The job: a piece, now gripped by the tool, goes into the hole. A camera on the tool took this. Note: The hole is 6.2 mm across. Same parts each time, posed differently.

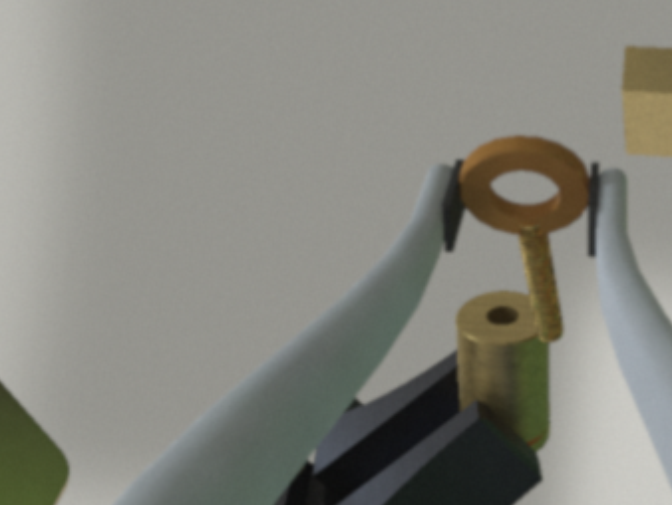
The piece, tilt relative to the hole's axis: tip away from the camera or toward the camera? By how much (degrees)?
20° away

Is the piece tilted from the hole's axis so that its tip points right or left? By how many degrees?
6° right

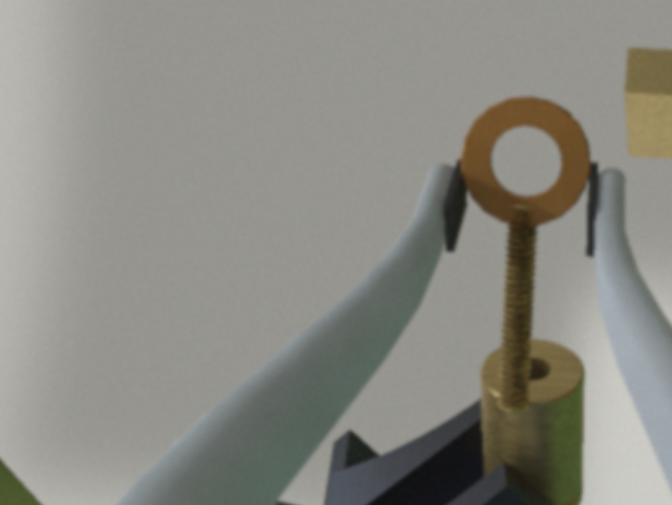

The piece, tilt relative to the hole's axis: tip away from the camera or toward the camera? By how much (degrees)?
20° toward

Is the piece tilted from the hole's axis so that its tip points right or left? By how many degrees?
4° left

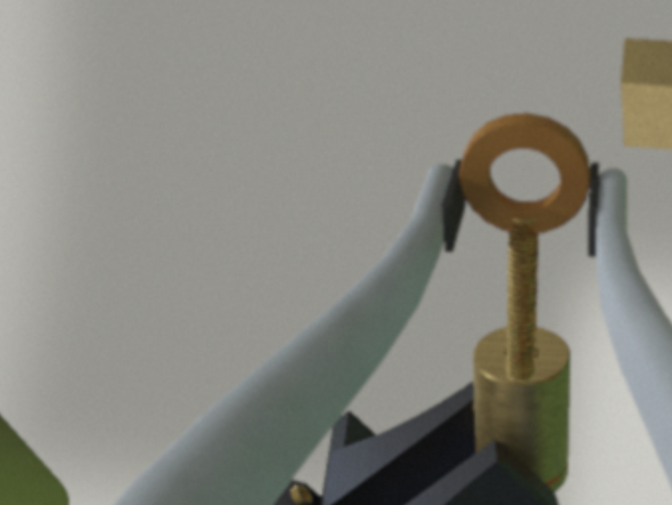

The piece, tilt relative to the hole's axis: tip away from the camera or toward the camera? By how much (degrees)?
2° away

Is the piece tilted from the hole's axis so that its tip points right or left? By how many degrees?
2° left
